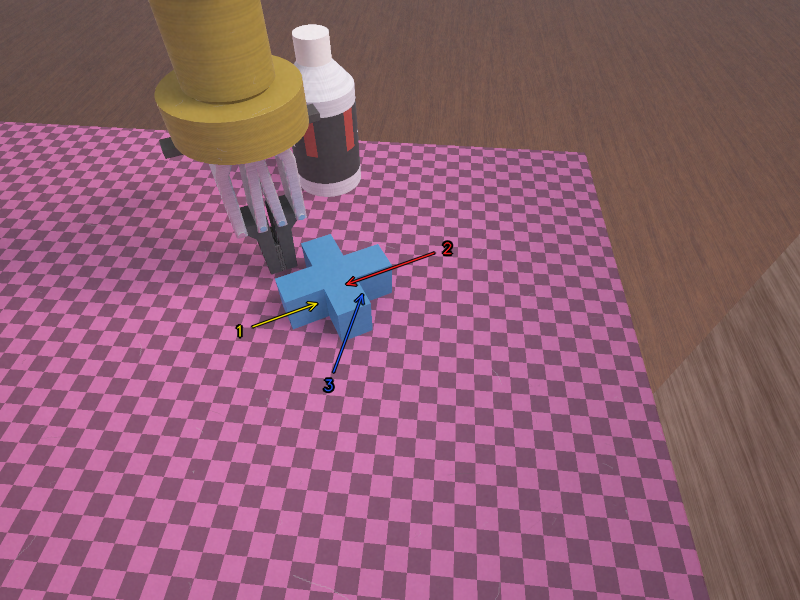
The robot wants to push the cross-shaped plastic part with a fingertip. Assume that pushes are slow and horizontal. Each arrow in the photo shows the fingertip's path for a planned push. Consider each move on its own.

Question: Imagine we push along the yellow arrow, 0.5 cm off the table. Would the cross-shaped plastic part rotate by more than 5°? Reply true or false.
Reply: false

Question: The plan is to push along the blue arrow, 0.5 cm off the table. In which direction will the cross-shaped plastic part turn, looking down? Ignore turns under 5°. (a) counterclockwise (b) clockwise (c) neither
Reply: a
